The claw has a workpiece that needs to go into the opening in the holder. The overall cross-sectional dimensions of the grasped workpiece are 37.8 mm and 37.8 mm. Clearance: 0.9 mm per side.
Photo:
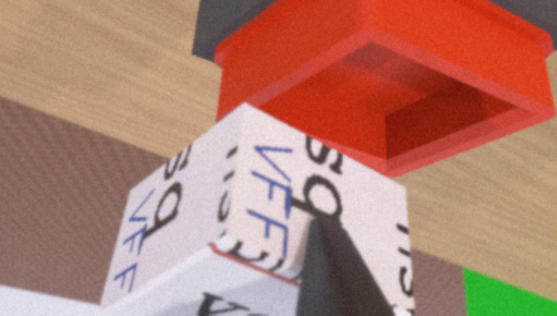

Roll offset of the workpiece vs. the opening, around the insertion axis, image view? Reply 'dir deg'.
cw 2
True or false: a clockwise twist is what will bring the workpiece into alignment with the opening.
False
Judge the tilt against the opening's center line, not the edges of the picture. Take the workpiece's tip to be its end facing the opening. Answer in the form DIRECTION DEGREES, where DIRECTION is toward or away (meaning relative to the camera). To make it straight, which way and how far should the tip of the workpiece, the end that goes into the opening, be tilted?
toward 12
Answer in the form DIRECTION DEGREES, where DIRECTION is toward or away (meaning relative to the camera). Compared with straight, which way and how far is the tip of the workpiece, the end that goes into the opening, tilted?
away 12
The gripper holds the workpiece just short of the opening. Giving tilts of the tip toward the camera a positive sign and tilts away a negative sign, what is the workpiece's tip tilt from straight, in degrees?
-12°
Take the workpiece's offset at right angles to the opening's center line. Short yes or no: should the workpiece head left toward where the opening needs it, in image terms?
No
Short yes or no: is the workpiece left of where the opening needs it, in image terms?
Yes
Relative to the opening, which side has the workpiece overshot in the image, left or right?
Left
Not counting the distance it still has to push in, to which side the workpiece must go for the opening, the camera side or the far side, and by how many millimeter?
To the camera side, 1 mm.
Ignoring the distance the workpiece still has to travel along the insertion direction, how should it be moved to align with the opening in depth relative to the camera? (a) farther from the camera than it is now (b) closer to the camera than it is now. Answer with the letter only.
b
